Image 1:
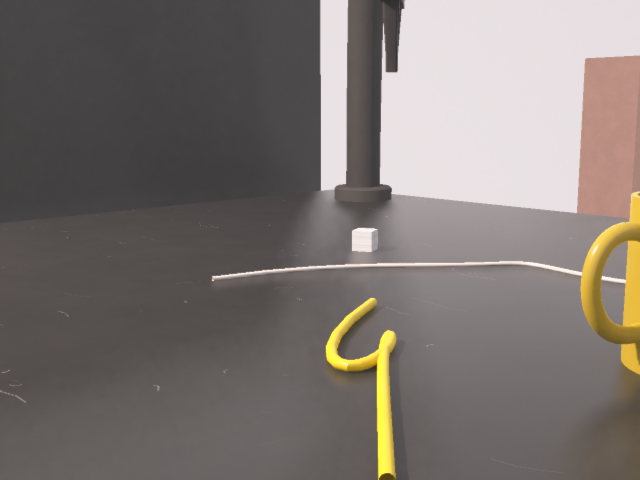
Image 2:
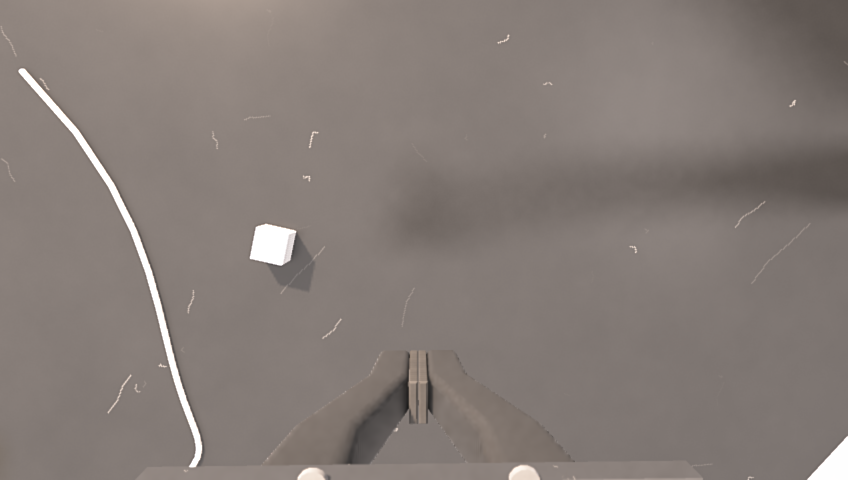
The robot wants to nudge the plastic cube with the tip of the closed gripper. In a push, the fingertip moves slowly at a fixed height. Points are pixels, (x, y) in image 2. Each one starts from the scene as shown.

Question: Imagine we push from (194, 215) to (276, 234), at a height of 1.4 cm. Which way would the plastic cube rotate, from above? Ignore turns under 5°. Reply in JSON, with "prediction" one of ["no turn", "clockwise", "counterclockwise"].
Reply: {"prediction": "clockwise"}

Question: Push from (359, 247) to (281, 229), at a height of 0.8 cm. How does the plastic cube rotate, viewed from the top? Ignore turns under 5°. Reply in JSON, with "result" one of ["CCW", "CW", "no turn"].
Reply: {"result": "CCW"}

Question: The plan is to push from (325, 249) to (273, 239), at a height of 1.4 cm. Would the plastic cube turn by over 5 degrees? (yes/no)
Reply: yes

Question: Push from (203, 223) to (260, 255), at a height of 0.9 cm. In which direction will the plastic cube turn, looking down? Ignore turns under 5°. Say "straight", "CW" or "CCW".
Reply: CCW

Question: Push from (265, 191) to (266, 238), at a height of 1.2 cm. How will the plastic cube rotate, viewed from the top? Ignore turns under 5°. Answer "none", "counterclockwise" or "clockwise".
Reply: counterclockwise
